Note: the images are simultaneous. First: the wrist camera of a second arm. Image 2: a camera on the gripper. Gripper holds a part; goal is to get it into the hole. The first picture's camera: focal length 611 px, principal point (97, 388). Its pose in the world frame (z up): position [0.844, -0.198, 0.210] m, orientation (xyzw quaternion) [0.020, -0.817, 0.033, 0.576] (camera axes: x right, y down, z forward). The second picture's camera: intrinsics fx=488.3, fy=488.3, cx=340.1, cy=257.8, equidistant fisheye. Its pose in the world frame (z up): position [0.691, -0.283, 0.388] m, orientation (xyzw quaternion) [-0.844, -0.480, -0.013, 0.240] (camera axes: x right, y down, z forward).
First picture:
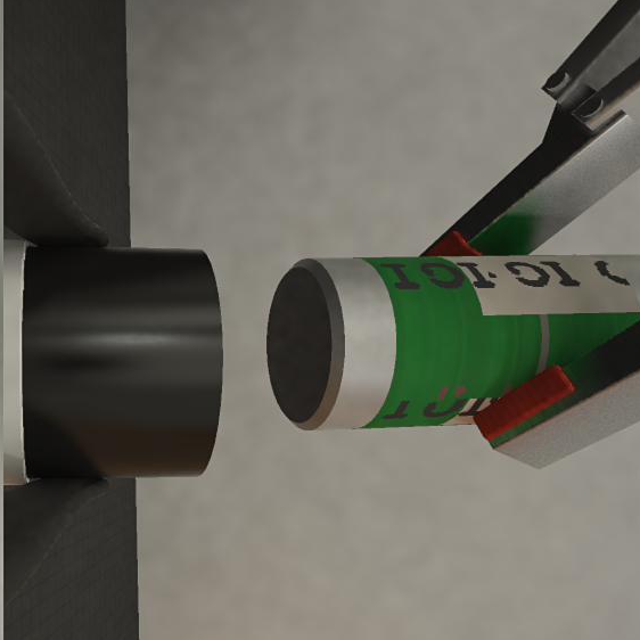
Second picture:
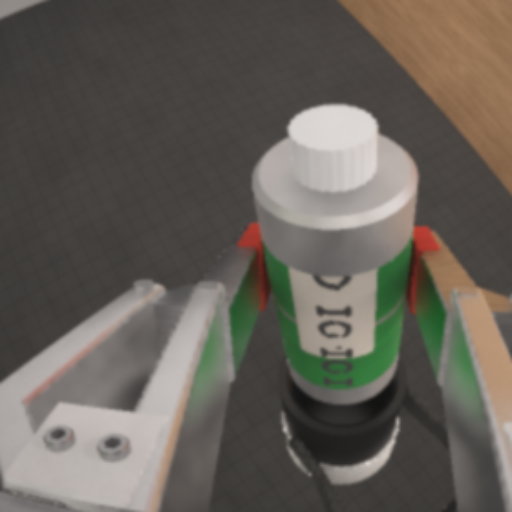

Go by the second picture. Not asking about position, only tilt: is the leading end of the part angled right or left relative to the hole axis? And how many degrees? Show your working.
Leading end at (342, 357)
50 mm back along its center line: (338, 273)
If it were straight, that would be at (345, 273)
The difference has a component of 6.9 px left
At about 3.2 px/mm, that's 6.9 / 3.2 = 2.2 mm
Its back end leans asin(2.2 / 50) = 3° that way, so its leading end points right
Answer: 3° right
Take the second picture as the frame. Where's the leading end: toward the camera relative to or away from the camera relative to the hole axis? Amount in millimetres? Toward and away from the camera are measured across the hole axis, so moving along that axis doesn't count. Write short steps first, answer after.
The second picture: leading end at (342, 357), hole at (342, 375)
The first picture: leading end at (295, 345), hole at (192, 363)
Let g be the gap along the axis, d the offset away from the second picture's camera, and s the offset to the right in the second picture
s ≈ -0.4 mm
In the second picture it looks 7.0 mm out along the axis: 0.49 g + 0.87 d = 7.0
In the first picture it looks 25.2 mm out along the axis: 0.98 g - 0.15 d + 0.15 s = 25.2
Solving: g = 24.9 mm, d = -6.0 mm
Answer: 6.0 mm toward
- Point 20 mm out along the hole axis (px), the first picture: (269, 363)
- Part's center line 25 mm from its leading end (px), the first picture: (389, 343)
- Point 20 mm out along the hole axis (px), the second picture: (343, 351)
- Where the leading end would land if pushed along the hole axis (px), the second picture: (341, 387)
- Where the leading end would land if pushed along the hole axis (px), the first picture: (196, 345)
